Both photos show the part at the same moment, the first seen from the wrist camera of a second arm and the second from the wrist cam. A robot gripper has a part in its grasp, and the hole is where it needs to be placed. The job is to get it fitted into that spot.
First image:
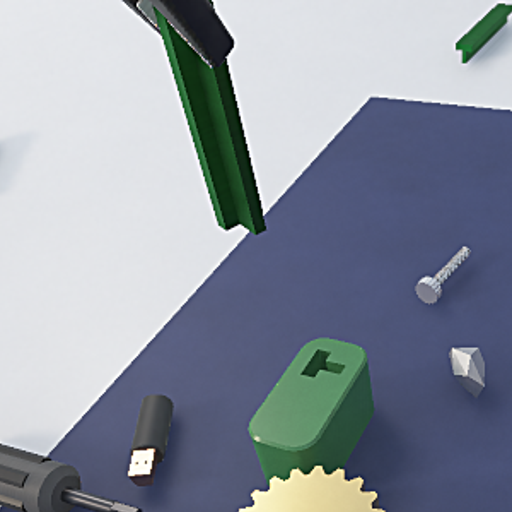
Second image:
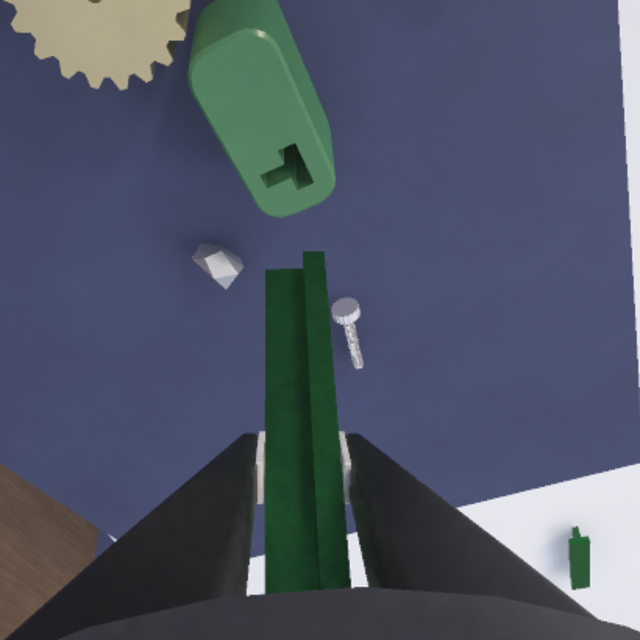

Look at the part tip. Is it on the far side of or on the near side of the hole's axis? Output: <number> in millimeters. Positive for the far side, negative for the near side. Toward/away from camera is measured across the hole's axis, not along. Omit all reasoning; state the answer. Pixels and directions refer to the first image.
-6

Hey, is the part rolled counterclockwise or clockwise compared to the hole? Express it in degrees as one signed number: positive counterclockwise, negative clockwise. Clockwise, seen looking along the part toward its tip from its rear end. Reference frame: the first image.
-26
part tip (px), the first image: [248, 224]
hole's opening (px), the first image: [326, 365]
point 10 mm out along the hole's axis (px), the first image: [322, 345]
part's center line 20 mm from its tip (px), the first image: [232, 160]
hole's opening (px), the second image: [283, 172]
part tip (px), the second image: [294, 275]
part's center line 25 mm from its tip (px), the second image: [297, 354]
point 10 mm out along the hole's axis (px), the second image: [284, 191]
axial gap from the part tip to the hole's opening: 68 mm
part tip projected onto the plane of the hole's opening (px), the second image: [288, 123]
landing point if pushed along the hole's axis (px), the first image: [290, 385]

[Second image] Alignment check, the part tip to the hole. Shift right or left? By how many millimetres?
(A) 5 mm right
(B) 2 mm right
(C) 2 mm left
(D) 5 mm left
C
